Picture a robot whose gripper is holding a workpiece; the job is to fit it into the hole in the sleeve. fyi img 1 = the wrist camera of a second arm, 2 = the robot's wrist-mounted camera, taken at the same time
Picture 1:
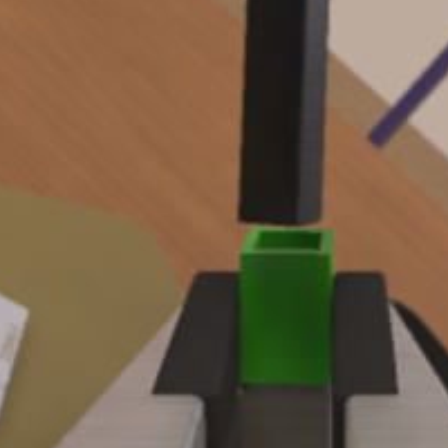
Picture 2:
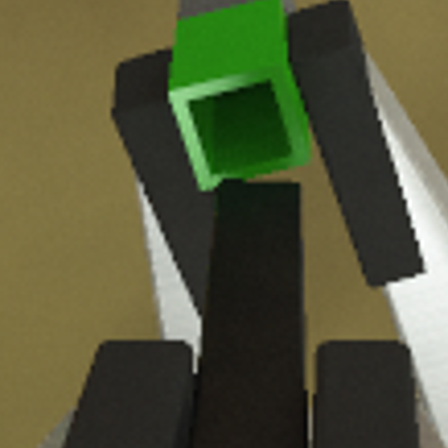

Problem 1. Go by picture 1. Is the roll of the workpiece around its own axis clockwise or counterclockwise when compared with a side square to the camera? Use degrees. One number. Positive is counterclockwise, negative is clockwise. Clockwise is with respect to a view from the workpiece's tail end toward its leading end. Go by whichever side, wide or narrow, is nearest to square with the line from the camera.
-23
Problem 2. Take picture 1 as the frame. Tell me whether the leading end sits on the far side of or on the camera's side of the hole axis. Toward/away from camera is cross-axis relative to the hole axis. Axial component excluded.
camera's side
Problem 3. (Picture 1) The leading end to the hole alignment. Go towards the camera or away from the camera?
away
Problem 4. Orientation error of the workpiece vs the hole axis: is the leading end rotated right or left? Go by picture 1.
left
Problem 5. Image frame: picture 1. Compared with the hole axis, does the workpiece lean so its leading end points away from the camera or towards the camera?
towards
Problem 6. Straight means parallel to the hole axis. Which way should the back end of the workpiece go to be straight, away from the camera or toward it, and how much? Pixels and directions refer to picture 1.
Toward the camera, 8 degrees.
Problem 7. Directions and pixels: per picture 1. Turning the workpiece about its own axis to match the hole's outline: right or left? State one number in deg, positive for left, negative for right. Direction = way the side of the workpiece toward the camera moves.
-18
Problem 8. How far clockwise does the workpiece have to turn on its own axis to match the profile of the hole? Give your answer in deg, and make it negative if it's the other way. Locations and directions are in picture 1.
-18
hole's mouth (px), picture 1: (288, 240)
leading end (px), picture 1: (280, 221)
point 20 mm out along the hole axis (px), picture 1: (288, 117)
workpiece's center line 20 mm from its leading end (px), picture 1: (285, 88)
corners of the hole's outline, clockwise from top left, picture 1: (260, 230), (323, 231), (319, 250), (252, 249)
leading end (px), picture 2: (258, 219)
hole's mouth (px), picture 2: (240, 128)
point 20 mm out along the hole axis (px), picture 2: (238, 213)
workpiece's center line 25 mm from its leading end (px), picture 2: (254, 309)
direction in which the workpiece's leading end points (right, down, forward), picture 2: [-0.07, -0.26, 0.96]
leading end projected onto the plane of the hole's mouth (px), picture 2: (258, 195)
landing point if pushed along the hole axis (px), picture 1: (280, 258)
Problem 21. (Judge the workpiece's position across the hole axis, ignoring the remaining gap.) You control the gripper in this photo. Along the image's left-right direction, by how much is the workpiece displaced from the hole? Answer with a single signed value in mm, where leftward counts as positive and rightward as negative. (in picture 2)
-2 mm
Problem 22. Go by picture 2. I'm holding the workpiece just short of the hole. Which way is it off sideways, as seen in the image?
Right.
